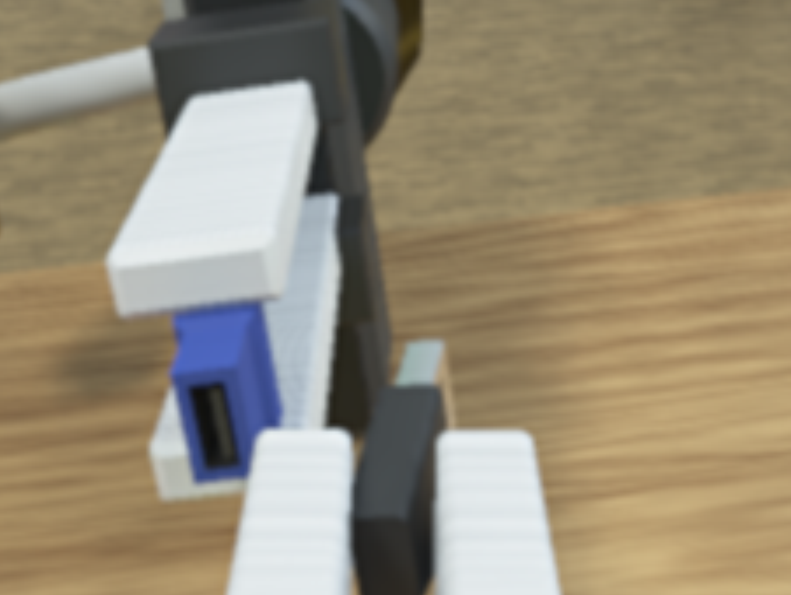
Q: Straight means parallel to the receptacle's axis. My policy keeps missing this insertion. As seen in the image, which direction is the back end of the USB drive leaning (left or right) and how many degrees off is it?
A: Left, 8 degrees

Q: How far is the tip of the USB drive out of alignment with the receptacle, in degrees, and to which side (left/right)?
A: 8 degrees, right

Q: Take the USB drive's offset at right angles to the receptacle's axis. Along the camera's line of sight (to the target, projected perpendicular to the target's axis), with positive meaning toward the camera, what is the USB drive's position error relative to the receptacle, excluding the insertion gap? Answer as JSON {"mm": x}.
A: {"mm": 10.7}

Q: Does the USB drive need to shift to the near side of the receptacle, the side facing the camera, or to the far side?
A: far

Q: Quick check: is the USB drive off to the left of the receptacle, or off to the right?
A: It's off to the right.

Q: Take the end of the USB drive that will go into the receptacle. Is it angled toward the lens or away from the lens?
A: Toward the lens

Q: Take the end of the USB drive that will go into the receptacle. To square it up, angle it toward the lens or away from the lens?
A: Away from the lens

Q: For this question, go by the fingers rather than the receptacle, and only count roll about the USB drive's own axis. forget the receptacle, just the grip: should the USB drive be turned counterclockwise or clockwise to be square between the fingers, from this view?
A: clockwise

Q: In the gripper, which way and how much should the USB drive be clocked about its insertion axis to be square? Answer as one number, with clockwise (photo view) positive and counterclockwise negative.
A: 8°
